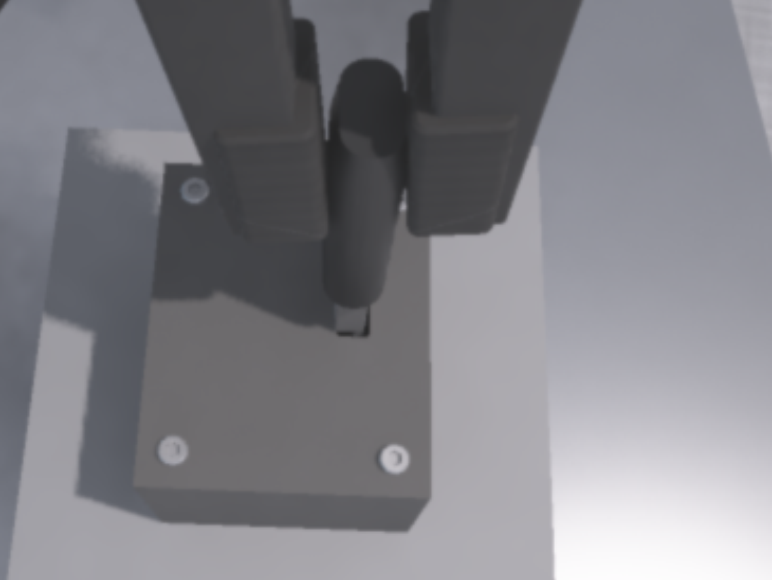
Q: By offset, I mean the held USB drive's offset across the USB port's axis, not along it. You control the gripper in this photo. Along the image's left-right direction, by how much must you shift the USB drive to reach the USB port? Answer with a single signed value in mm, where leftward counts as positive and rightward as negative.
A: -1 mm

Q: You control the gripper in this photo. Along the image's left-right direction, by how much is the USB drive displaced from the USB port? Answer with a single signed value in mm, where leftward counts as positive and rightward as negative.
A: +1 mm

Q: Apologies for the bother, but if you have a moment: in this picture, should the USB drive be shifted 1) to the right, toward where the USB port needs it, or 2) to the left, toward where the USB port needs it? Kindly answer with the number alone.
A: 1

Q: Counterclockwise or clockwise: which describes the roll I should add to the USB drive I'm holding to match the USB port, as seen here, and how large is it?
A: Clockwise, 3°.

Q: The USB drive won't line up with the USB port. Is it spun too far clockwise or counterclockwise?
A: It's spun 3° too far counterclockwise.

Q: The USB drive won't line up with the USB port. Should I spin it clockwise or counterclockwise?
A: Spin it 3° clockwise.
